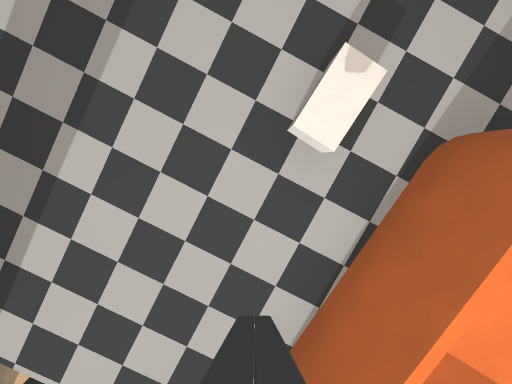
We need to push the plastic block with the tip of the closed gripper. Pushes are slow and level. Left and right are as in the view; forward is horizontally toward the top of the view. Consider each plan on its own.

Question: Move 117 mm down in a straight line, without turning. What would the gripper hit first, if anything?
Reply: The table

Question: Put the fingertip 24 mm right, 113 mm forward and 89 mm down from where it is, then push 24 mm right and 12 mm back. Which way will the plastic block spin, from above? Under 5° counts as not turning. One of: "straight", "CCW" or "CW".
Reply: CW

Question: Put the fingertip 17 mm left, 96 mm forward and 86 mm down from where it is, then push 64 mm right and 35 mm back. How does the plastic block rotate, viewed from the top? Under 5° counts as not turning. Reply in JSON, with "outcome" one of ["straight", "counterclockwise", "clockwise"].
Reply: {"outcome": "counterclockwise"}
